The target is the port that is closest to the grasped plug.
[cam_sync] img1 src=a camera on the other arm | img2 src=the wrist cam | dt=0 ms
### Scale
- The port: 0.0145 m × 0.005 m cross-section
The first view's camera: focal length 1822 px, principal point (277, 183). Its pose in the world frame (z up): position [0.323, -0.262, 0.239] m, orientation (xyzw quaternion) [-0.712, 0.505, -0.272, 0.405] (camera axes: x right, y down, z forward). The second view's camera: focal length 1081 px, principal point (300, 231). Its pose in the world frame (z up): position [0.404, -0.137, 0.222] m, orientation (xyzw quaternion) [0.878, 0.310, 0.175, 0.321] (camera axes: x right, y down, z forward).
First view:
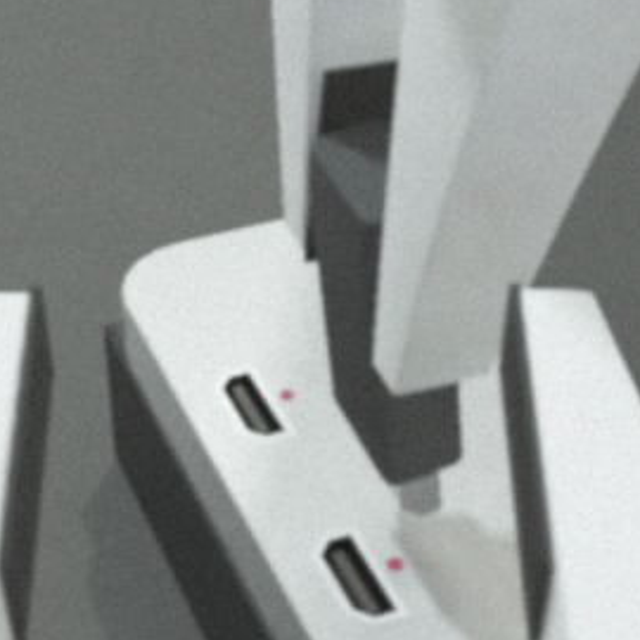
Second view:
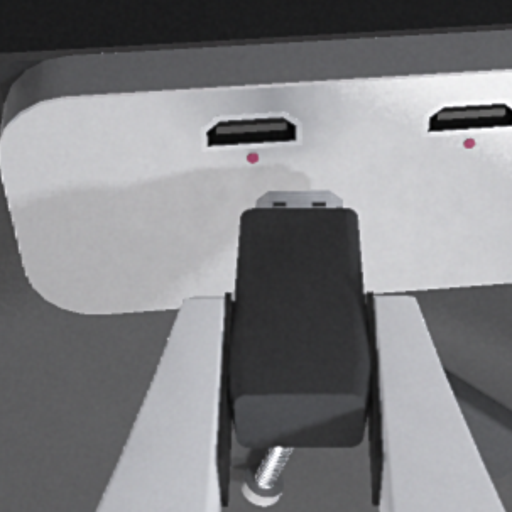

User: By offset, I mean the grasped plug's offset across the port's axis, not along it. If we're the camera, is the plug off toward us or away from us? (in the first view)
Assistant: away from us

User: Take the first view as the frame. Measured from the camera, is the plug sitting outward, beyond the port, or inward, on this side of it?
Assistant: Outward

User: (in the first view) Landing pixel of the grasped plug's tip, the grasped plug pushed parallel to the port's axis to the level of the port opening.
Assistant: (400, 521)

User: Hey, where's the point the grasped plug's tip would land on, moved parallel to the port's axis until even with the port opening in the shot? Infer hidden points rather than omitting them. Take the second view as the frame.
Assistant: (294, 172)

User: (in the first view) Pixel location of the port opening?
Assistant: (355, 577)

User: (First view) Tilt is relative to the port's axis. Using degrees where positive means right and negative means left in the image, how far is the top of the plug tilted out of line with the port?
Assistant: -4.1°

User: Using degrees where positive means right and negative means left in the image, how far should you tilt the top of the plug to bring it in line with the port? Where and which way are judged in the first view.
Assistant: 4.1°

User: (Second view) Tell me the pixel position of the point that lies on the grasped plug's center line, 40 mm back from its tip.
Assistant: (299, 370)

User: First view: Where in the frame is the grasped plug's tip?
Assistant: (401, 476)

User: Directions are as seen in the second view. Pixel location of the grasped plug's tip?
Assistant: (299, 201)

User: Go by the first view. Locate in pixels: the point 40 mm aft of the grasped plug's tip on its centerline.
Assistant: (380, 235)

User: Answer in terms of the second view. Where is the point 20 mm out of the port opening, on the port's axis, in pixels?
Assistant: (261, 213)

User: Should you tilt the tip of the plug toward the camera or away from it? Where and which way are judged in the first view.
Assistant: toward

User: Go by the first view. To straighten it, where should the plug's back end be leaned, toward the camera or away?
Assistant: It should be leaned away from the camera.

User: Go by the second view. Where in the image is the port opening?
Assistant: (251, 131)

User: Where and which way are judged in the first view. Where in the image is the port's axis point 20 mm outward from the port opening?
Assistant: (355, 449)

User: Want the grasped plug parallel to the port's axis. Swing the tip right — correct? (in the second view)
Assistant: No

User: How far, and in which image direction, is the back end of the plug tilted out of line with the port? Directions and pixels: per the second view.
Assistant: 5.3° to the left
